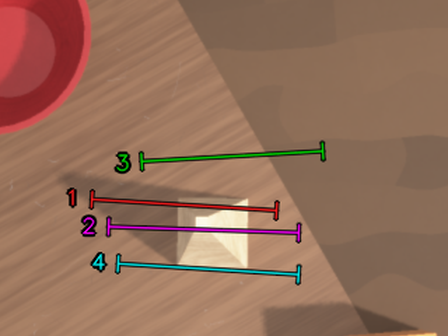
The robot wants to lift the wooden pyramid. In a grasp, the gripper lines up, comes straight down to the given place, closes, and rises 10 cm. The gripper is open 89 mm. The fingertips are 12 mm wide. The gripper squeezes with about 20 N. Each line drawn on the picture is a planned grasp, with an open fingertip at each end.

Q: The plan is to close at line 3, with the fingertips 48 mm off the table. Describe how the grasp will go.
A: The fingers miss it, and close on air.
